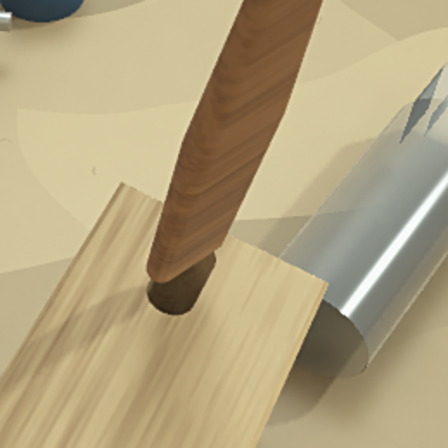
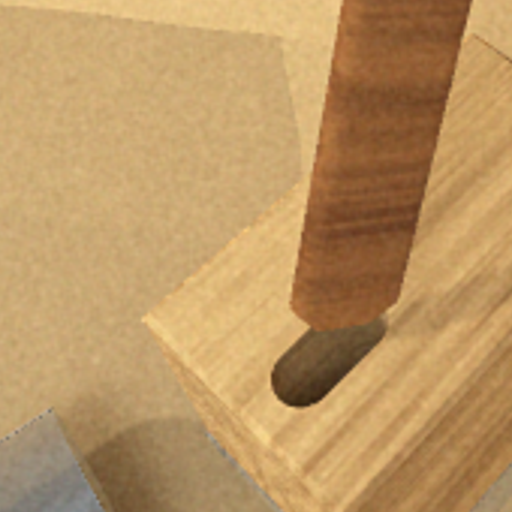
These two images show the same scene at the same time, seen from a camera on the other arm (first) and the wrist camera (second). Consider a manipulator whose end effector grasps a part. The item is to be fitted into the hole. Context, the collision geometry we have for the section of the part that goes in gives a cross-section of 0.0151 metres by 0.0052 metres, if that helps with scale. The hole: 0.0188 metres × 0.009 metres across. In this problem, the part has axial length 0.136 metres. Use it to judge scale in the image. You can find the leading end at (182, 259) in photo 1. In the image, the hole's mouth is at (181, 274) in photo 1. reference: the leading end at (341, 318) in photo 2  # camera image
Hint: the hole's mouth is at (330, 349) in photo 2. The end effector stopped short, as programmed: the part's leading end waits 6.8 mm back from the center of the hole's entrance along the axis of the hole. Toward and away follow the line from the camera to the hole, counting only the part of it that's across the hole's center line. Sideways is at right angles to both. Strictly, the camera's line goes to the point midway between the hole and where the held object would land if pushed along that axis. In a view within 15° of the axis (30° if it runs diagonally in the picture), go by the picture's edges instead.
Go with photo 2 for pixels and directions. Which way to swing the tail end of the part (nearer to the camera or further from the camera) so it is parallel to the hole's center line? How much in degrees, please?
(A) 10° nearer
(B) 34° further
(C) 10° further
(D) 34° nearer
A
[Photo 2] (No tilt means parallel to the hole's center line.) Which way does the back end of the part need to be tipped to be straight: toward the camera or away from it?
The back end needs to be tipped toward the camera.
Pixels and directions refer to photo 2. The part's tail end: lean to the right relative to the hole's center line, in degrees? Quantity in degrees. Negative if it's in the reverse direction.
+19
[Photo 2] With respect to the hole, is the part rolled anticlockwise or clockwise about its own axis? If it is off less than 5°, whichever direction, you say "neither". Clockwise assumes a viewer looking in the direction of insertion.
Clockwise
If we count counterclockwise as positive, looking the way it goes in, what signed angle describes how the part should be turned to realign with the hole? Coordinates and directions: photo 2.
28°
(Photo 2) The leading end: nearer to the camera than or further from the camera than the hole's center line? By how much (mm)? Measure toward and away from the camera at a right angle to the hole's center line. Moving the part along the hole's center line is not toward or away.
Further, 0.4 mm
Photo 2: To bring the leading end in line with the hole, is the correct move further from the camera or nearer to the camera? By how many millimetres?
Nearer, 0.4 mm
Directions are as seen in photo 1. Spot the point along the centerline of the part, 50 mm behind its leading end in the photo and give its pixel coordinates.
(227, 142)
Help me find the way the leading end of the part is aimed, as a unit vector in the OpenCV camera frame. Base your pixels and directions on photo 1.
[0.00, 0.19, 0.98]
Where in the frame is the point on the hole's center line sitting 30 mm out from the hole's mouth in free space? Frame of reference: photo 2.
(296, 243)
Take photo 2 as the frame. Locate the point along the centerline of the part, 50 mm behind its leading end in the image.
(403, 22)
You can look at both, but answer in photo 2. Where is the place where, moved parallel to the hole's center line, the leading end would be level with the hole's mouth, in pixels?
(347, 339)
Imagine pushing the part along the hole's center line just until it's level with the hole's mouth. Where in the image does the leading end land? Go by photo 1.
(172, 282)
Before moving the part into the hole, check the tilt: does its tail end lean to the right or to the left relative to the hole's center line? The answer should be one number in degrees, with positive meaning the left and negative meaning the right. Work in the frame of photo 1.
+1
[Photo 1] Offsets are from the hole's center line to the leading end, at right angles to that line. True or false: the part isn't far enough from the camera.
True
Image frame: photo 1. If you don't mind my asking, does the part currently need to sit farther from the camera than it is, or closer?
farther
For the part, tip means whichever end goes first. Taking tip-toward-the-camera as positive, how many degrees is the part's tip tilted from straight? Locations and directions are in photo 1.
-21 degrees
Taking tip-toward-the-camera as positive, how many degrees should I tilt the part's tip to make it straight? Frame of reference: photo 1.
21 degrees
